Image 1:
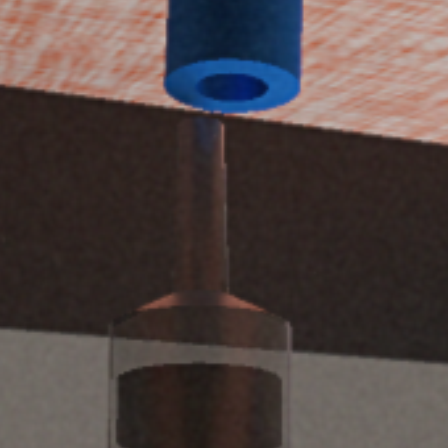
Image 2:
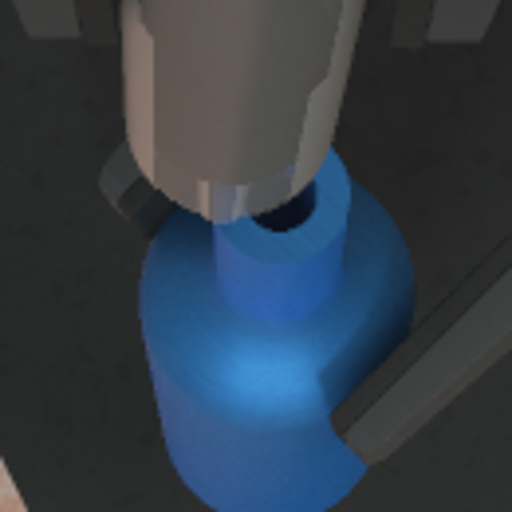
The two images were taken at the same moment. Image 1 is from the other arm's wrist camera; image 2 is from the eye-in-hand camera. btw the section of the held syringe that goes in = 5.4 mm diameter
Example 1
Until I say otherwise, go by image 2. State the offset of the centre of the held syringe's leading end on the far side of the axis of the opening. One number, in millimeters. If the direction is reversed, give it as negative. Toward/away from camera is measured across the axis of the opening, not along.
-1.1

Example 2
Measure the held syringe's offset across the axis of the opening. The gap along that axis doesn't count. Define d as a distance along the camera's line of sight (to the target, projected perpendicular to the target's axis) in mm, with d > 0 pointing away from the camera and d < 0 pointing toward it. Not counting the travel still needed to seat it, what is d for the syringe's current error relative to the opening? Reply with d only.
-1.1

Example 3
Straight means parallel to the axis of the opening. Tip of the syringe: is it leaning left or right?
Left.

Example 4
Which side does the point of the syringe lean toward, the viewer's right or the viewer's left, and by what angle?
The viewer's left, 3°

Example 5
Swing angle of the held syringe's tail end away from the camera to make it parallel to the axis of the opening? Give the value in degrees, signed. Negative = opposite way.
0

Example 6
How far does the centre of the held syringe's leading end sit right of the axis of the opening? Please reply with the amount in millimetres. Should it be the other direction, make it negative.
-5.3

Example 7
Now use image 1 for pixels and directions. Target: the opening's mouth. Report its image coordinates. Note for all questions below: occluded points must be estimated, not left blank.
[231, 87]

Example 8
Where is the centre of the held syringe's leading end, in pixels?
[200, 125]

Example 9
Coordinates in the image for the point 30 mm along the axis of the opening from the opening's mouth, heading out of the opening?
[219, 410]

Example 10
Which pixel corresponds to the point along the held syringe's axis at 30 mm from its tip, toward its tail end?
[199, 435]

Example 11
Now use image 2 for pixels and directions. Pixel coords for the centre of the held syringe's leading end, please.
[221, 200]

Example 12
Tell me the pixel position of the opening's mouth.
[280, 195]

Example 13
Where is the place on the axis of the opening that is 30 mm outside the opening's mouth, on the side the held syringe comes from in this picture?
[286, 55]

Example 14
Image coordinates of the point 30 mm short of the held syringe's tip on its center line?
[235, 60]

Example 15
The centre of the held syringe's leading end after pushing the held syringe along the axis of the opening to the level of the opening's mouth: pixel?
[222, 208]

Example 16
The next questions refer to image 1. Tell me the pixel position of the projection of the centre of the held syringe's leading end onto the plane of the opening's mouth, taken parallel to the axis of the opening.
[201, 106]
